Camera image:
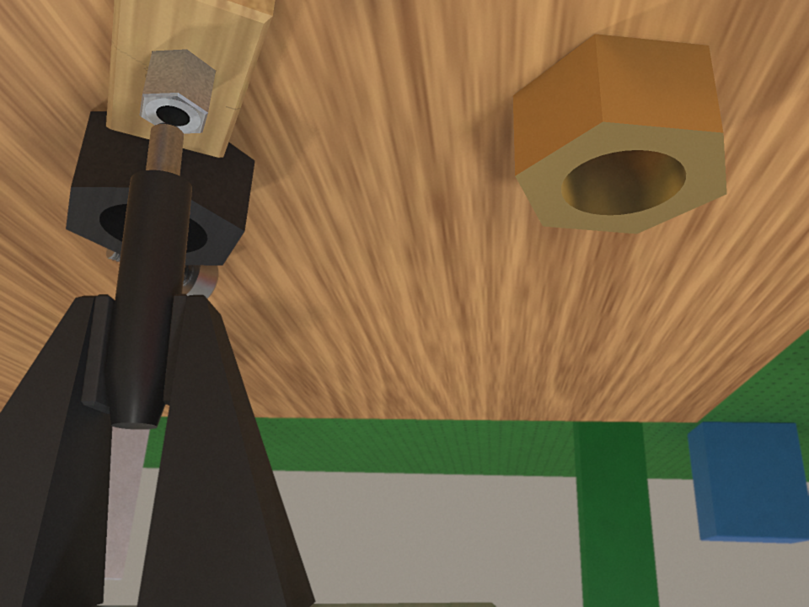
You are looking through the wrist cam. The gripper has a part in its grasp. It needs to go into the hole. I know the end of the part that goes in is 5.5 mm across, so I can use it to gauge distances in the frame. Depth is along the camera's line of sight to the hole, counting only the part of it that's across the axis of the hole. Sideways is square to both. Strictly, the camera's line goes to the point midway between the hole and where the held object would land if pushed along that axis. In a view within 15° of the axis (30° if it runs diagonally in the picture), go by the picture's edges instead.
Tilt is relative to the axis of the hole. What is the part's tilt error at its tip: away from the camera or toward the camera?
The tip is off by 2° toward the camera.
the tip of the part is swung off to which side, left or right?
left
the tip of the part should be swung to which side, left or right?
right
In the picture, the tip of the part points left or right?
left
